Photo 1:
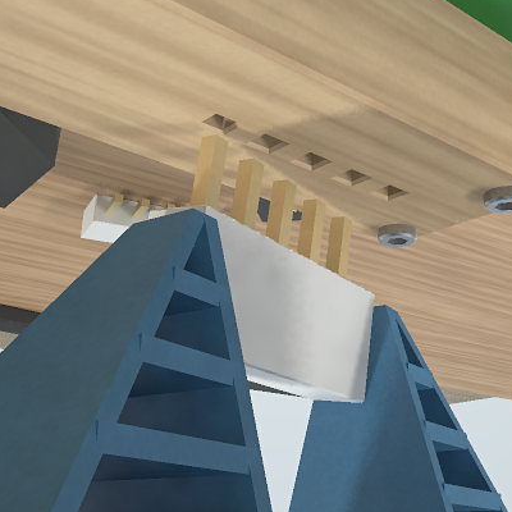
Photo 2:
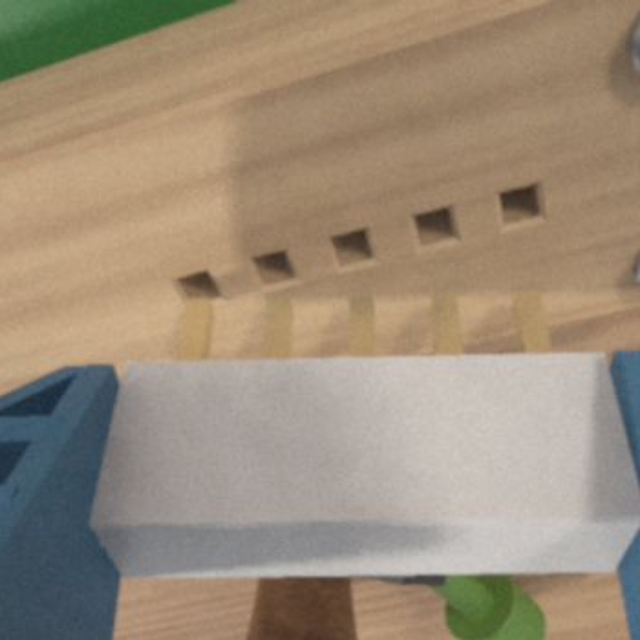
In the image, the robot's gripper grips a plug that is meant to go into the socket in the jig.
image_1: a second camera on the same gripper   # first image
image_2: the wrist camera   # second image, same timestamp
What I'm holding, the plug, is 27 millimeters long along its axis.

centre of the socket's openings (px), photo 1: [311, 161]
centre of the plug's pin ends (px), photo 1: [285, 183]
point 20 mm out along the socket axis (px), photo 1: [310, 302]
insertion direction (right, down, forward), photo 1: [0.02, -0.91, 0.41]
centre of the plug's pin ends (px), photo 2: [362, 304]
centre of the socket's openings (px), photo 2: [352, 251]
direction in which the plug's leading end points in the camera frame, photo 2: [0.00, -0.82, 0.58]
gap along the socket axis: 2 mm
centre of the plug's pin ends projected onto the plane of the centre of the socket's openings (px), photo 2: [361, 292]
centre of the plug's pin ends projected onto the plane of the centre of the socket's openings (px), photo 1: [285, 171]
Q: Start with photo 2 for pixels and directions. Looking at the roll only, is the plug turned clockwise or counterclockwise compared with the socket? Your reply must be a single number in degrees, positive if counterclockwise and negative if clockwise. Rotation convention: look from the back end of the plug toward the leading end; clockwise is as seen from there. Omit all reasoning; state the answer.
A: -15
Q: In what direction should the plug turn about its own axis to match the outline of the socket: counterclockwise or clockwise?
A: counterclockwise
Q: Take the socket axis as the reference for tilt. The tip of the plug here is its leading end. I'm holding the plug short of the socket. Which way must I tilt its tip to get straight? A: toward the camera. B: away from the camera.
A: B
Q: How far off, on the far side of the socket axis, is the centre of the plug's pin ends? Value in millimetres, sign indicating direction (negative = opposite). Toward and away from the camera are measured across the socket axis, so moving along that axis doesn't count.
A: 5
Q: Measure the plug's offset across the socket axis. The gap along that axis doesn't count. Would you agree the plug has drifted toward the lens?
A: No
